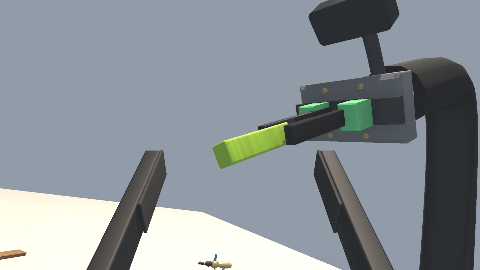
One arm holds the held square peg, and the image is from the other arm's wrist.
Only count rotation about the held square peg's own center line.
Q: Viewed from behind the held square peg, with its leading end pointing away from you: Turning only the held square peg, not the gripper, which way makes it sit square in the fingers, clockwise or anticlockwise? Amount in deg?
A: 18 degrees anticlockwise

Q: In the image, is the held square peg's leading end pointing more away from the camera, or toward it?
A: Toward
